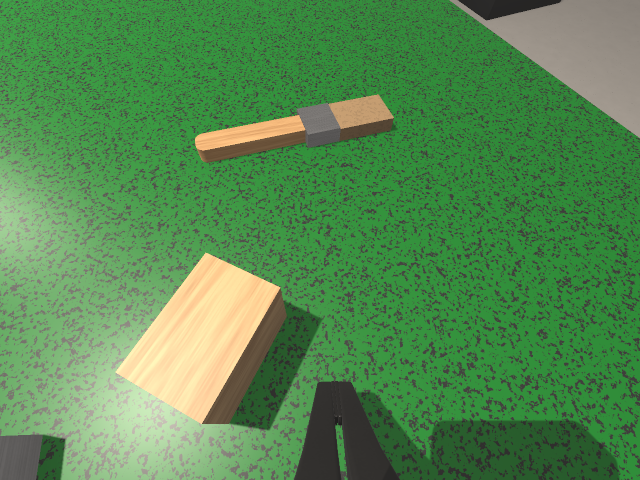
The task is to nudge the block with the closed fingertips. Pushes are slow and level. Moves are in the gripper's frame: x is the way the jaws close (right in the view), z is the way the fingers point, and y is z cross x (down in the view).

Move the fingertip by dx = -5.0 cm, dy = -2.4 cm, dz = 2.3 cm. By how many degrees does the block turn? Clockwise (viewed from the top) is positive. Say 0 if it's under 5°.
-20

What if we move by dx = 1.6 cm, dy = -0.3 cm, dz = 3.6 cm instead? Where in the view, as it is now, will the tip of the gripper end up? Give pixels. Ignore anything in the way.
(360, 333)

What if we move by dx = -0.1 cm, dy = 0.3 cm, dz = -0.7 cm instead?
(331, 402)

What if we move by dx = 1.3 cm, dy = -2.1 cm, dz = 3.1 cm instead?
(357, 307)

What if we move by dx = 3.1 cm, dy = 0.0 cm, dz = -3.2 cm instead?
(435, 450)
